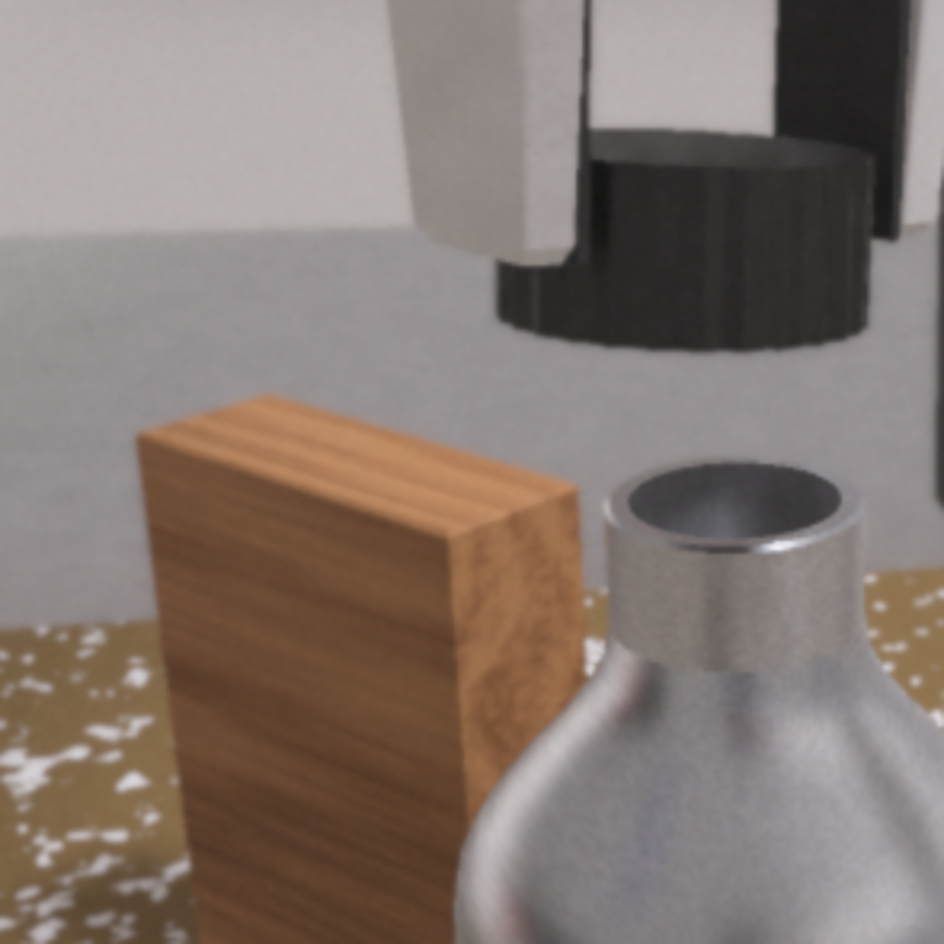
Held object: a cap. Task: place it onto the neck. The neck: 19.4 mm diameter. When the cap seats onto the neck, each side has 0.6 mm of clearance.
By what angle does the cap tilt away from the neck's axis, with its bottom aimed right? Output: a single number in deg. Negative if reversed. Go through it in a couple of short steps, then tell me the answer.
Bottom at (684, 317)
10 mm back along its center line: (686, 169)
If it were straight, that would be at (680, 171)
The difference has a component of 6.4 px right
At about 15.28 px/mm, that's 6.4 / 15.28 = 0.4 mm
Its tail end leans asin(0.4 / 10) = 2° that way, so its bottom points left
So: -2
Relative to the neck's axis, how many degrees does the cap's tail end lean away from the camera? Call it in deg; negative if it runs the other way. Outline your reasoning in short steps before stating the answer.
If it were straight, the cap would be seen about 74° from end-on
It's seen about 80° from end-on
Its tail end leans 80 - 74 = 6° away from the camera, so its bottom points towards the camera
So: 6
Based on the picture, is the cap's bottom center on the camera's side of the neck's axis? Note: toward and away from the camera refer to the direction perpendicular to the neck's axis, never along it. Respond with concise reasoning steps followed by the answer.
Bottom at (684, 317), neck at (735, 498)
Gap along the axis ≈ 16.6 mm
Pushed straight on, it lands at (690, 544)
Its miss has a component of 44.0 px towards the camera
Scale that way ≈ 5.08 px/mm
Offset = 44.0 / 5.08 = 8.7 mm
So: Yes
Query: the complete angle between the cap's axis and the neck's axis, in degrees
6°
